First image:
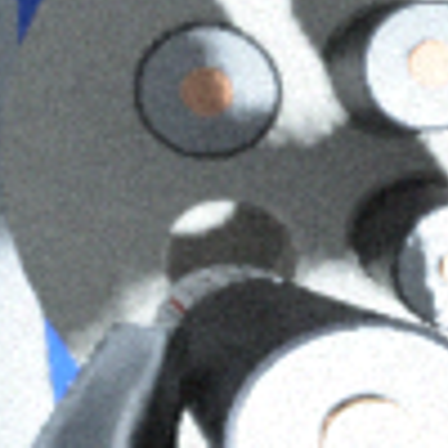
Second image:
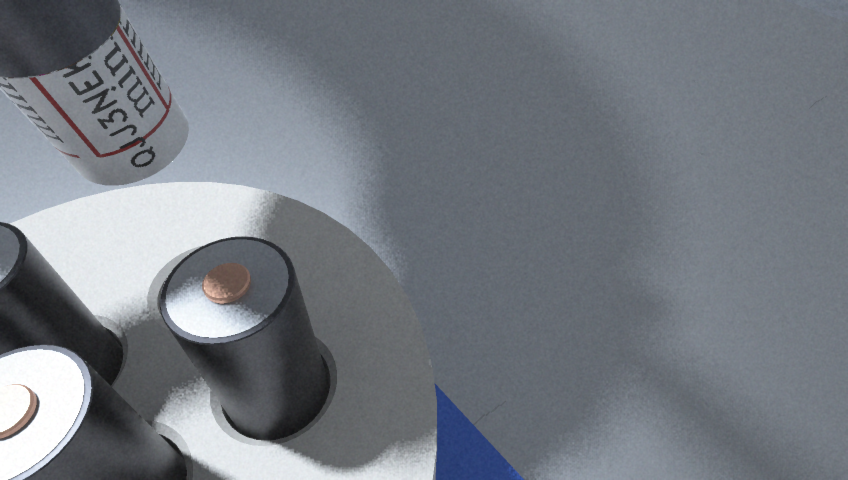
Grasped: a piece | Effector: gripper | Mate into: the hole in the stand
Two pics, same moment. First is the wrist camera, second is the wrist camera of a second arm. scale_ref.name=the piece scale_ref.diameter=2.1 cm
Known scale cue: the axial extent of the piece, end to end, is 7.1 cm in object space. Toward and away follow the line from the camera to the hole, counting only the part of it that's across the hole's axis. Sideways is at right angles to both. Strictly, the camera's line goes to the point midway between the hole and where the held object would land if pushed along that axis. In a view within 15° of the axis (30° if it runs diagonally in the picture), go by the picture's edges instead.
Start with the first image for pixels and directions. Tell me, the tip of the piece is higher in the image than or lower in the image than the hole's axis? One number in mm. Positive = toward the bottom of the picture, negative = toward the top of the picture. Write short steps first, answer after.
Tip at (230, 334), hole at (229, 262)
Gap along the axis ≈ 40.3 mm
Pushed straight in, it lands at (226, 284)
Its miss has a component of 22.2 px toward the bottom of the picture
Scale that way ≈ 5.24 px/mm
Offset = 22.2 / 5.24 = 4.2 mm
Answer: +4.2
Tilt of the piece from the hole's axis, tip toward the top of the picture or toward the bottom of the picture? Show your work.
Tip at (230, 334)
50 mm back along its center line: (310, 396)
If it were straight, that would be at (241, 447)
The difference has a component of 48.4 px toward the top of the picture
At about 9.08 px/mm, that's 48.4 / 9.08 = 5.3 mm
Its tail end leans asin(5.3 / 50) = 6° that way, so its tip points toward the bottom of the picture
Answer: Down
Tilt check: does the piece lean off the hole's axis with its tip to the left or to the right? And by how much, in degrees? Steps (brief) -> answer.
Tip at (230, 334)
50 mm back along its center line: (310, 396)
If it were straight, that would be at (241, 447)
The difference has a component of 68.9 px to the right
At about 11.37 px/mm, that's 68.9 / 11.37 = 6.1 mm
Its tail end leans asin(6.1 / 50) = 7° that way, so its tip points to the left
Answer: Left, 7°
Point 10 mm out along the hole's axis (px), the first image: (230, 271)
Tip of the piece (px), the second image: (132, 141)
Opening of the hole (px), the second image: (204, 285)
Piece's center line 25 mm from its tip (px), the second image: (45, 24)
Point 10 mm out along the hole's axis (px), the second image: (190, 259)
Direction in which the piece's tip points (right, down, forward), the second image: [0.05, 0.52, 0.85]
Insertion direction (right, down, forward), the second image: [0.01, 0.65, 0.76]
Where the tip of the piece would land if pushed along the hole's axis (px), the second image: (201, 272)
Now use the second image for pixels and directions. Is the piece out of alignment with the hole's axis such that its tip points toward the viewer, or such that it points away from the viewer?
Away
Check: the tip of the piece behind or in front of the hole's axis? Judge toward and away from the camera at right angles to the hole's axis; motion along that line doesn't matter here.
Behind
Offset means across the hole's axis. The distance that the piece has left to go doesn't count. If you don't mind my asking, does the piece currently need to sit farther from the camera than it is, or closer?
closer
